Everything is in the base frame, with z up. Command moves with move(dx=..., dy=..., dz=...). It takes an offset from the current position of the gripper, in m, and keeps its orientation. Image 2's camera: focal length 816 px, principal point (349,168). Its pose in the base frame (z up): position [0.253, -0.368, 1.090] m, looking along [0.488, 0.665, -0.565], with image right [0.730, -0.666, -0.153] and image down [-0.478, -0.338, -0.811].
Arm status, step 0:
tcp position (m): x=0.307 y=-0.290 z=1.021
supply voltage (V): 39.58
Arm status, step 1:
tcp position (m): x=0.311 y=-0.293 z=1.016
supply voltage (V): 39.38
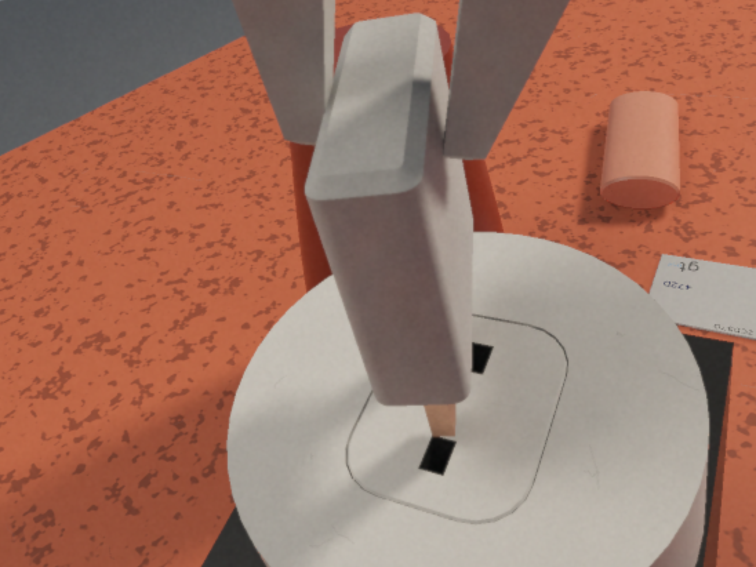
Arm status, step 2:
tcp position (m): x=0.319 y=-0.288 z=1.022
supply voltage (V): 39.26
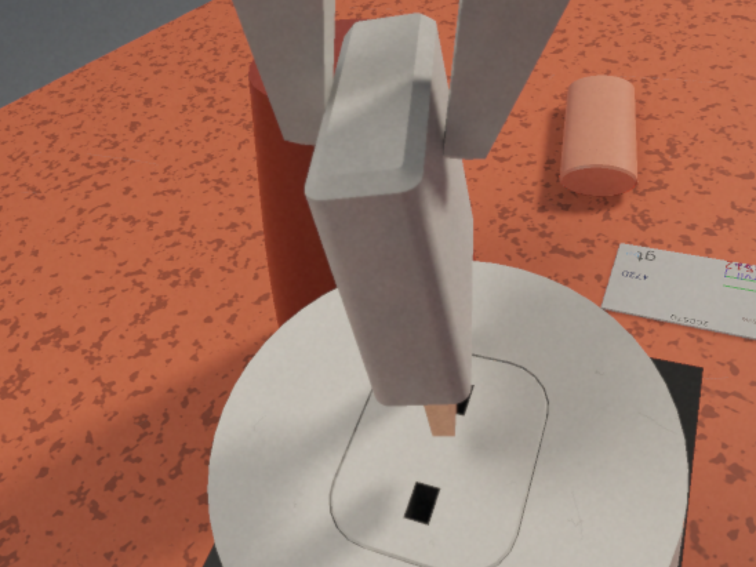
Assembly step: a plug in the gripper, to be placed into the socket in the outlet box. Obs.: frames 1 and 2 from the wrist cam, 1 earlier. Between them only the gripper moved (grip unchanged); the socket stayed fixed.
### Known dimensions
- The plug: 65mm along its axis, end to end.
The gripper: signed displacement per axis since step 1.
x=0.008 y=0.005 z=0.006
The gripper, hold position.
move(dx=0.000, dy=0.000, dz=0.000)
